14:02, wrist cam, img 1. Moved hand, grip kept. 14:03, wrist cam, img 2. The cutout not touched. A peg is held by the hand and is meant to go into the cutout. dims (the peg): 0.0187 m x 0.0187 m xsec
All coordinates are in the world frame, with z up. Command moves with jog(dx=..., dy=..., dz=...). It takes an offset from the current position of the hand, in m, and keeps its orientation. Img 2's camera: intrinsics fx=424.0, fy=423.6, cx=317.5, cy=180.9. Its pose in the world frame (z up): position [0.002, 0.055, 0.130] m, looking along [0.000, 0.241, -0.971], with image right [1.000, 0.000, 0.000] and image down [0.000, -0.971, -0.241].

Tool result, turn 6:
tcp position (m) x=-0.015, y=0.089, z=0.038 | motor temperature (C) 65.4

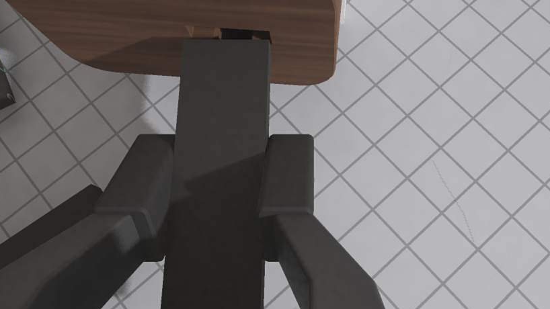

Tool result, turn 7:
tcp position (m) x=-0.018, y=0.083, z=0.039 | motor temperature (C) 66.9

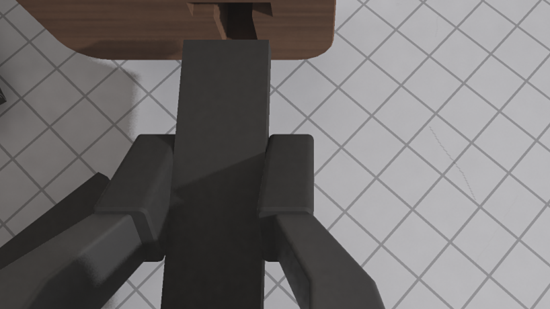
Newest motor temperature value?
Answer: 66.9 C
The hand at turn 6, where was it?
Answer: x=-0.015, y=0.089, z=0.038
